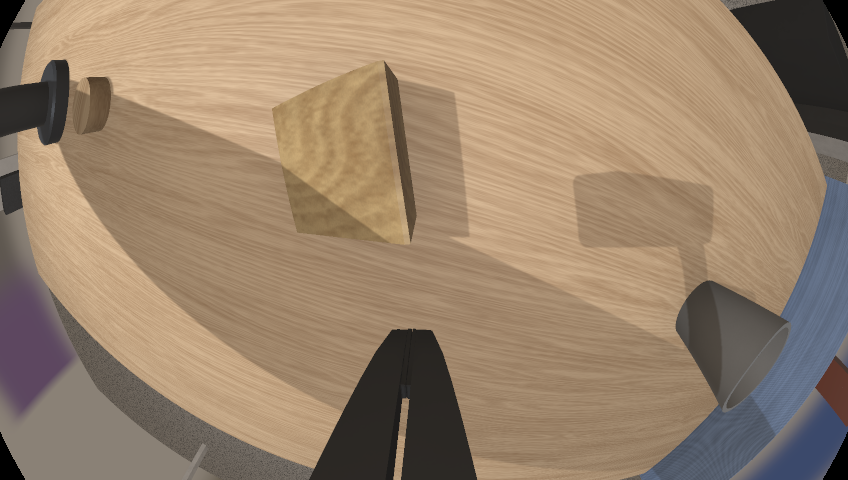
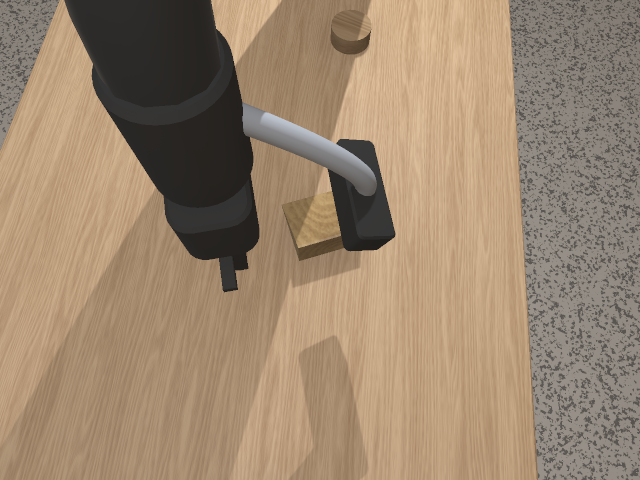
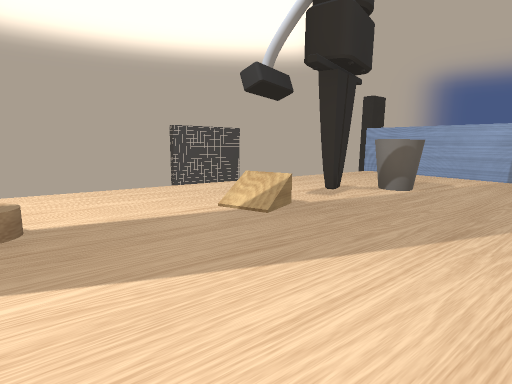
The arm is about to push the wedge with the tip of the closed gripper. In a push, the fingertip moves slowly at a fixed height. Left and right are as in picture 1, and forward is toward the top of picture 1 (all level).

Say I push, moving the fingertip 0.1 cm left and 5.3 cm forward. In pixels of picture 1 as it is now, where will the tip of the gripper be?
(408, 221)

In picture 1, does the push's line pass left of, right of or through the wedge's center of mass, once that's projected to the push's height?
Right of it

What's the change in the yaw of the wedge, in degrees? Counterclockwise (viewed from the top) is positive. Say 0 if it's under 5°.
6

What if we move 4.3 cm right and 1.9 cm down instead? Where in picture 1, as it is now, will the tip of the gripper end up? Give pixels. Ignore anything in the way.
(500, 310)

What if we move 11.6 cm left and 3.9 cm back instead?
(231, 363)
